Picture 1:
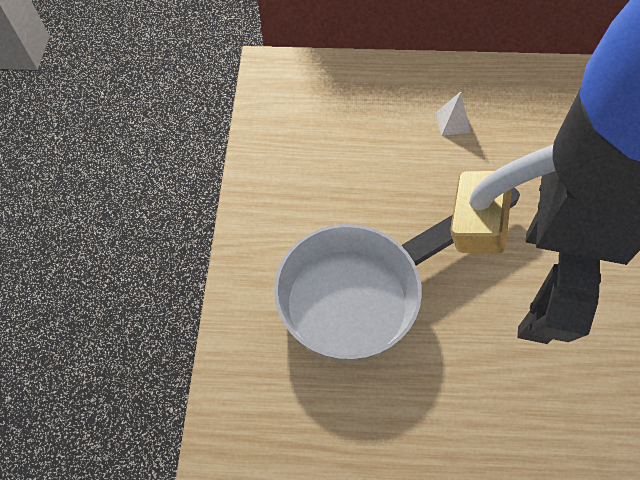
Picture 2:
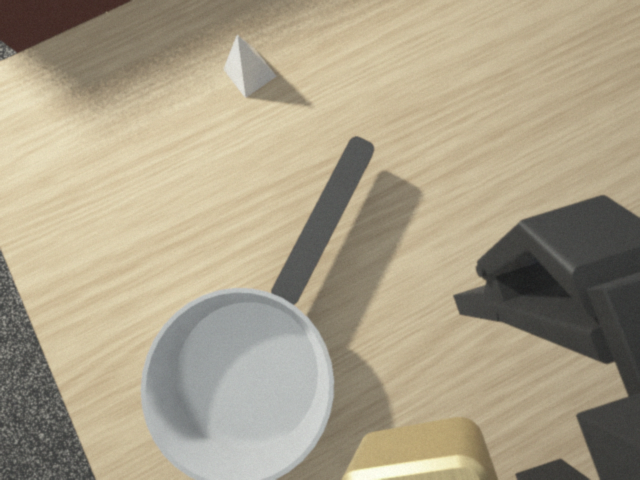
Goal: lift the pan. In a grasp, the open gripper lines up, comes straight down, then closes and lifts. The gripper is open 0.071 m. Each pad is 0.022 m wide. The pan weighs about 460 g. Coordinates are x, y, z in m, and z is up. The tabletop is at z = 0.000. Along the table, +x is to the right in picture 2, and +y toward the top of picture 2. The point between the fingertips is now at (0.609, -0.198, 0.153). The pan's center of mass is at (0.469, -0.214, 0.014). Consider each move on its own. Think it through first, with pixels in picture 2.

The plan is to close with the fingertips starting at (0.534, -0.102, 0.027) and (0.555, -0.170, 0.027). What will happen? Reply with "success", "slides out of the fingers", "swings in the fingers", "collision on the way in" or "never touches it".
Open fingertips: (333, 223) and (360, 308)
Their height above the table: 0.027 m
Way in: a finger hits the pan at (339, 219).
Answer: collision on the way in

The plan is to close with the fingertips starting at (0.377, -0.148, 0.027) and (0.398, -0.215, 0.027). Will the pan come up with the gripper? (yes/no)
Open fingertips: (134, 279) and (156, 368)
Their height above the table: 0.027 m
Way in: a finger hits the pan at (143, 373).
Answer: no
